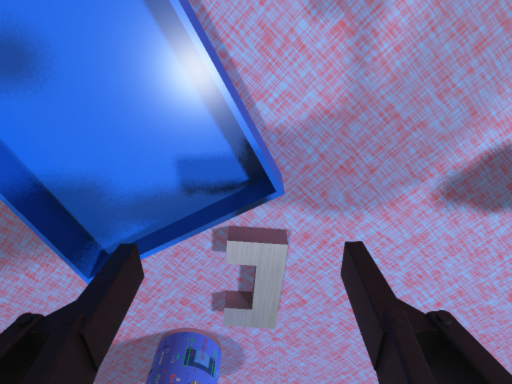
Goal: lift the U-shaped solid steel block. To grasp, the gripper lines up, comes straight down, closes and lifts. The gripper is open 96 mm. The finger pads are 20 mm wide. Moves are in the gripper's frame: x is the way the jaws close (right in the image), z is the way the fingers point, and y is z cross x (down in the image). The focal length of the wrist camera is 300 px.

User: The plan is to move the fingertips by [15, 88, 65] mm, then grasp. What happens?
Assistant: The fingers miss it, and close on air.

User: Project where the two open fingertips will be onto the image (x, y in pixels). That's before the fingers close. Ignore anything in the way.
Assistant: [209, 293] and [329, 293]

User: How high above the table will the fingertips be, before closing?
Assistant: 28 mm
